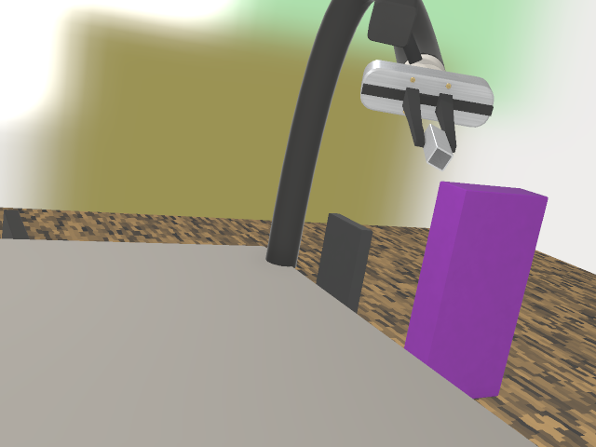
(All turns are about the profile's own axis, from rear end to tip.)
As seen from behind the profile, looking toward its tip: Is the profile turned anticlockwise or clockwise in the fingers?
anticlockwise

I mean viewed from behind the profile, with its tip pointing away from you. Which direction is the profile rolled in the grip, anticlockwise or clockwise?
anticlockwise
